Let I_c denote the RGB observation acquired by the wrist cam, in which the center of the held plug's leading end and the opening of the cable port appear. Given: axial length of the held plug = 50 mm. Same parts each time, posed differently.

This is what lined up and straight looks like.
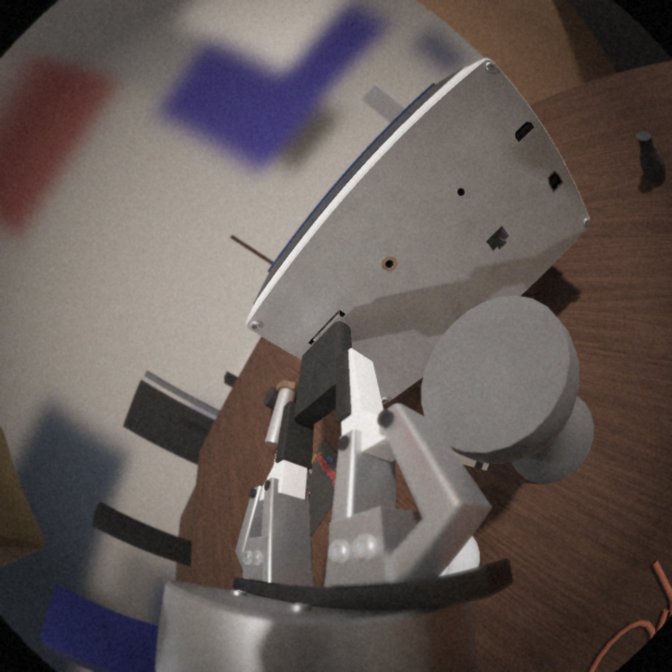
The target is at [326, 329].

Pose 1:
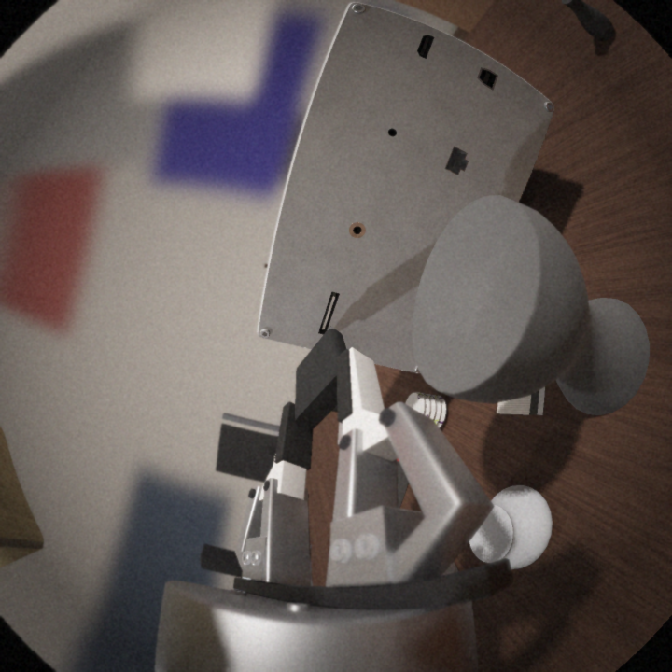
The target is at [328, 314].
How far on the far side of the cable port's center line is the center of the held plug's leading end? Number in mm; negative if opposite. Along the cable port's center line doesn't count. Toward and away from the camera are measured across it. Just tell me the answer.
14.4
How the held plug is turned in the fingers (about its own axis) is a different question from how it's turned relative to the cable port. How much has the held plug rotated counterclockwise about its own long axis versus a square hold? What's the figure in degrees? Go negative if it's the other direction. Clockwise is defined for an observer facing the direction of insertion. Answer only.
0
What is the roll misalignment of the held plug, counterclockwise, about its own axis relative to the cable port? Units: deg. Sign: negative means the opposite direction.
-22
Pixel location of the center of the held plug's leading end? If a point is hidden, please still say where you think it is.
[318, 346]
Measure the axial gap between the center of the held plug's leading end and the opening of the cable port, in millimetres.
11.6

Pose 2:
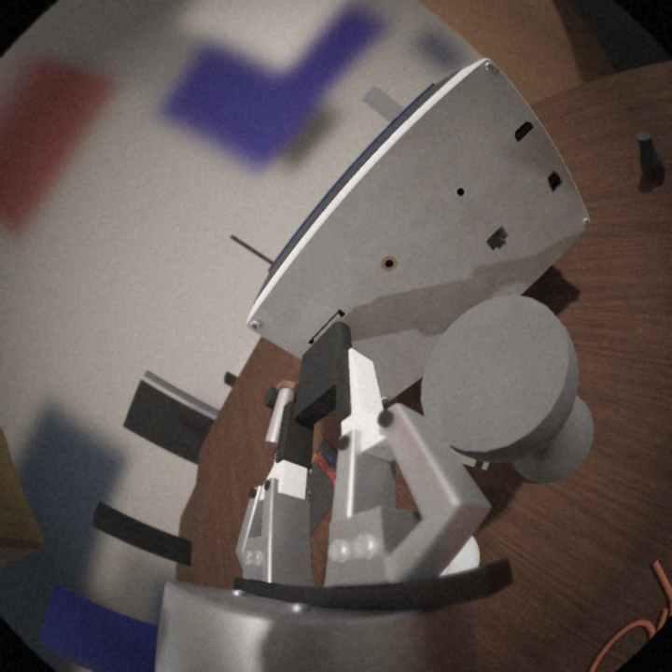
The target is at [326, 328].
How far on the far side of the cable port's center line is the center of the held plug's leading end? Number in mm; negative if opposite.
0.0
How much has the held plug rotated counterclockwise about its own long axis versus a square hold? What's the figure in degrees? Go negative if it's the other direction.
0
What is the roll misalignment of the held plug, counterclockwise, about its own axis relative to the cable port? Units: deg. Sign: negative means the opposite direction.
0
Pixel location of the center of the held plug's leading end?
[325, 334]
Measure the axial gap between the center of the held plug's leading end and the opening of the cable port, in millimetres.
5.4

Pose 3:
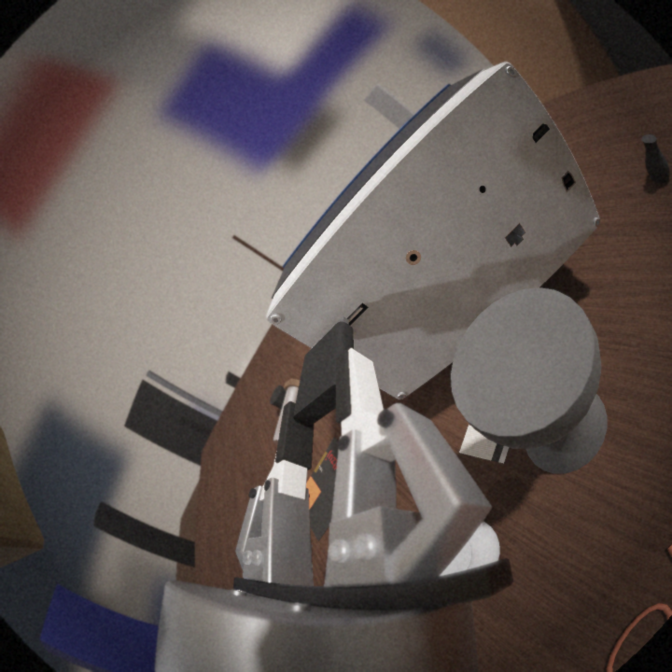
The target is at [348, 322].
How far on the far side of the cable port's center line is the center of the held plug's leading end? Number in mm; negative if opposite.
3.2
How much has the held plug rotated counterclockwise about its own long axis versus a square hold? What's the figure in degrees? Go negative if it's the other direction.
0
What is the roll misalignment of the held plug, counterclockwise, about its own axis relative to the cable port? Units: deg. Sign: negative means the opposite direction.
0
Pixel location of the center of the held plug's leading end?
[328, 334]
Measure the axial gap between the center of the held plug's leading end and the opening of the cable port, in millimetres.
6.9

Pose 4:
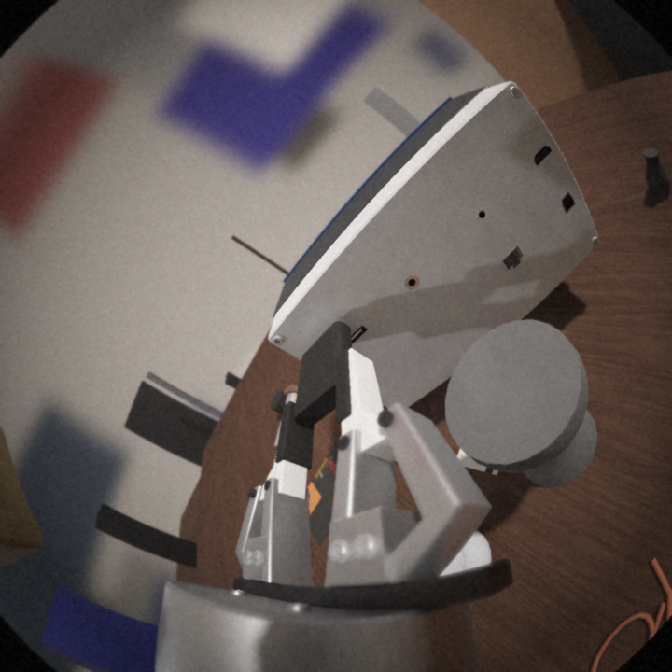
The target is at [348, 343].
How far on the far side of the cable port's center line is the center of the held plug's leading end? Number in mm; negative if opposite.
-9.2
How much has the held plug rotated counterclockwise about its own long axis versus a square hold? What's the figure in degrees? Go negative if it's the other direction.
0
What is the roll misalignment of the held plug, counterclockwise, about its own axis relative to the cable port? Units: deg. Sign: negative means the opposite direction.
0
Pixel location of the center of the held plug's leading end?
[325, 334]
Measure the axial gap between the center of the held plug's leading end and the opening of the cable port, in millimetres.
3.7

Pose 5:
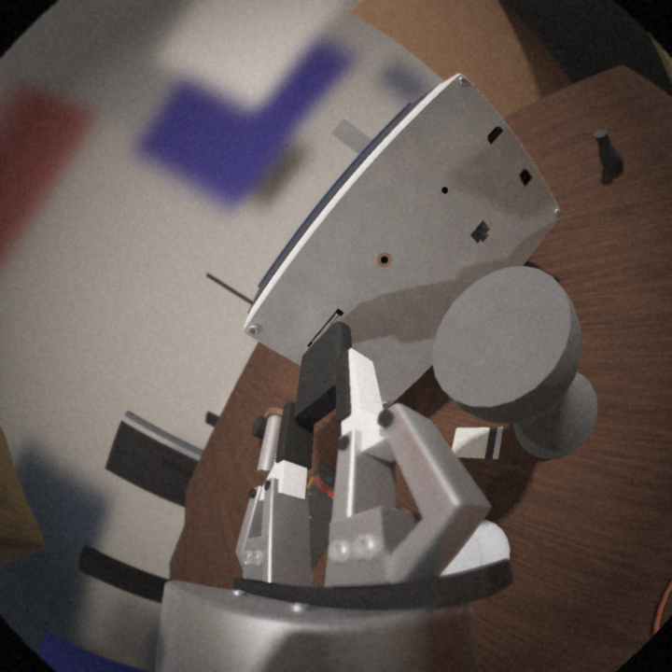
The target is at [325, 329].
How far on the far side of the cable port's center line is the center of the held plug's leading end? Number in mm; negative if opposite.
0.0
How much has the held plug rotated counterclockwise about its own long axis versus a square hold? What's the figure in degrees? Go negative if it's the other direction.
0
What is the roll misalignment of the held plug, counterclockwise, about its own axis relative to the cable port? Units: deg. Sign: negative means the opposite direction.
0
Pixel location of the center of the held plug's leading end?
[325, 334]
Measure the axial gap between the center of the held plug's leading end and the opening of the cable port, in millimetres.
5.3

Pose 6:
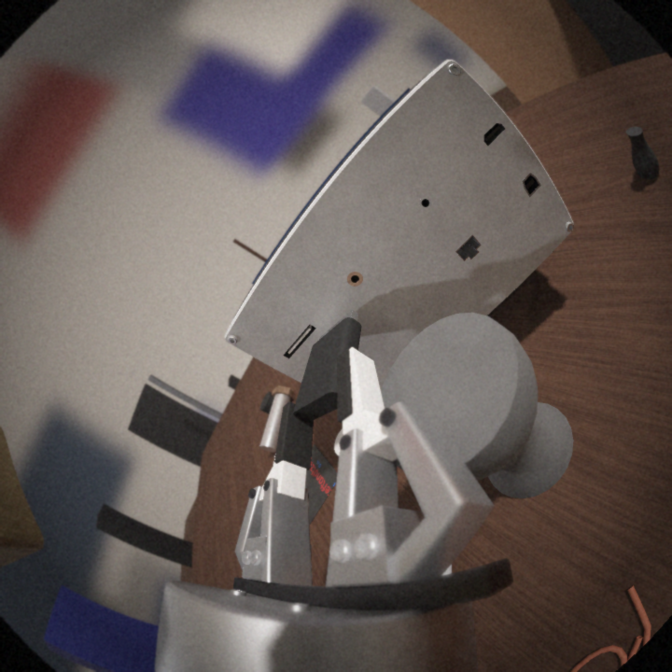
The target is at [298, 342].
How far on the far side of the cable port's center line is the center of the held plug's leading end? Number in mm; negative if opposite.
-17.7
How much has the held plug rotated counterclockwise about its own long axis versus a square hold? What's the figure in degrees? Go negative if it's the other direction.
1
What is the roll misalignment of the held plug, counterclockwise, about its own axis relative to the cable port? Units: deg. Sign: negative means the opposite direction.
0
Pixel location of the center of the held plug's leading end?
[338, 325]
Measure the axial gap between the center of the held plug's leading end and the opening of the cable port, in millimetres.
4.8

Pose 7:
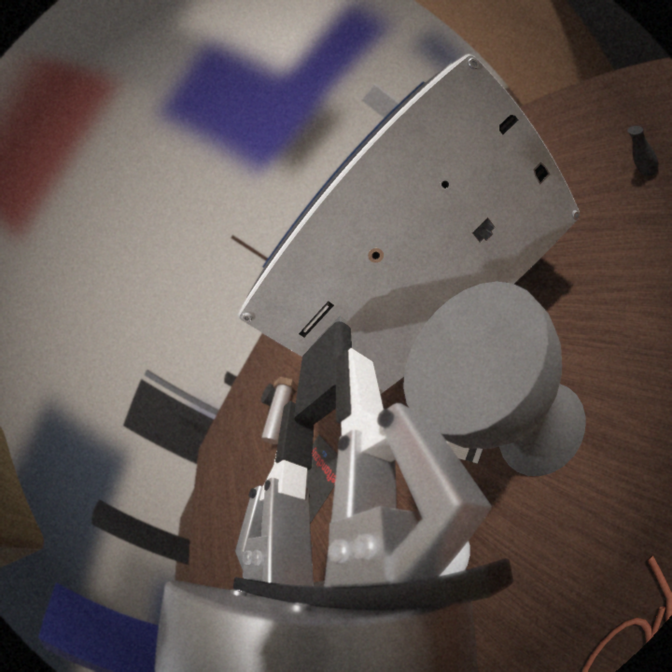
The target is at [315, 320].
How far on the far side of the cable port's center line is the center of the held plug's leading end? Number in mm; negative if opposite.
1.5
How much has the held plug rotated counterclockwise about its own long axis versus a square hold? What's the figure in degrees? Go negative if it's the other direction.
0
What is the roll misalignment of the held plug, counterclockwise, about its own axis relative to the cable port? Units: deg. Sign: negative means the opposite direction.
0
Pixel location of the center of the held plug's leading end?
[325, 334]
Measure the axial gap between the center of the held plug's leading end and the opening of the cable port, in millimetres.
10.9
